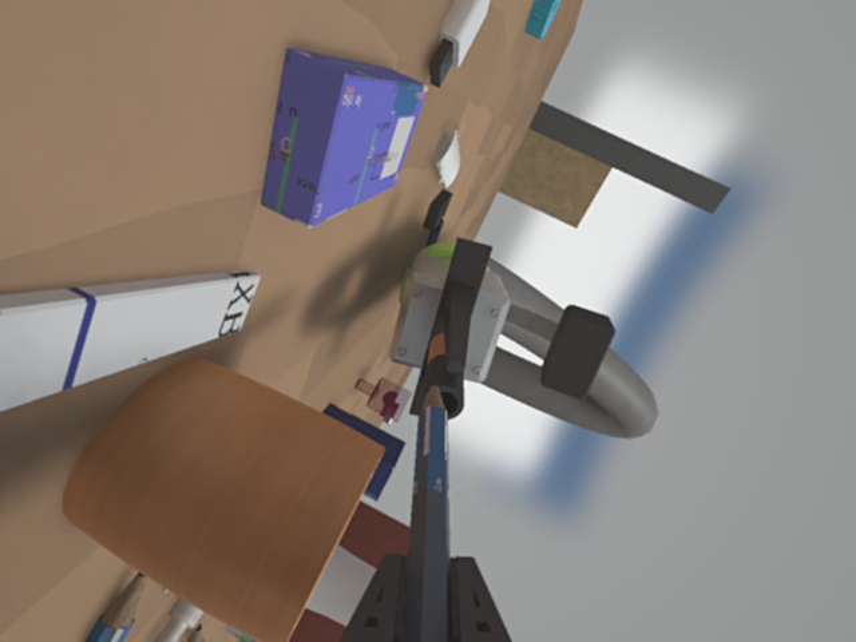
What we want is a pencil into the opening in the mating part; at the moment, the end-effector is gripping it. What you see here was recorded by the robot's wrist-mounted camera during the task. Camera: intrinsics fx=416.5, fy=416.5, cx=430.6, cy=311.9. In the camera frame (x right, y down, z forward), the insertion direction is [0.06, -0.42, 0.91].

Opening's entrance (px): [443, 403]
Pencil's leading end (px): [434, 380]
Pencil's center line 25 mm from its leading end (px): [432, 434]
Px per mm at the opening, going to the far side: 2.2
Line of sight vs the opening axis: 37 deg
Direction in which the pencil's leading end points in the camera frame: [0.02, -0.47, 0.88]
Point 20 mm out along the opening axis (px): [441, 441]
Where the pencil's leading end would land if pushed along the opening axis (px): [435, 370]

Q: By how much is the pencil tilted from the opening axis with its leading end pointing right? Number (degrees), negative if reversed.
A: -2

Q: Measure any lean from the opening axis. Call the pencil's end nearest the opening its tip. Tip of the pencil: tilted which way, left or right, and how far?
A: 2° to the left

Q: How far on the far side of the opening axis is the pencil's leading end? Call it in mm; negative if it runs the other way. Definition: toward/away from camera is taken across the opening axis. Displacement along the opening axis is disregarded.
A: -14.0

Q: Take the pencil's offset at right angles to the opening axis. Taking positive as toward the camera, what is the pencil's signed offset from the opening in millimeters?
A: +14.0 mm

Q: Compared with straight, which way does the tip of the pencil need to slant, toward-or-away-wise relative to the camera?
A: Away from the camera
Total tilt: 4 deg
